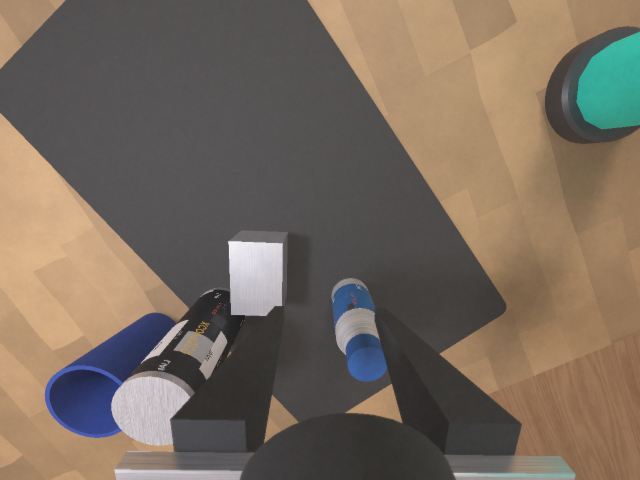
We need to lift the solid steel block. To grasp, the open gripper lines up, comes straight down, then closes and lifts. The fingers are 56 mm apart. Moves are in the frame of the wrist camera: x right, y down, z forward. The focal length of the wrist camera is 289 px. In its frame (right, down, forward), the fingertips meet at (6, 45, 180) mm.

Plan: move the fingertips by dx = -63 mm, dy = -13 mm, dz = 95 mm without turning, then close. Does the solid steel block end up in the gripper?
Yes

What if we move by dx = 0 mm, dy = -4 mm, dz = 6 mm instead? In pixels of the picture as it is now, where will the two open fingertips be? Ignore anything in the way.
(285, 302) and (372, 304)

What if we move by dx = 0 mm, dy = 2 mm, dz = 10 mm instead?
(286, 311) and (371, 312)
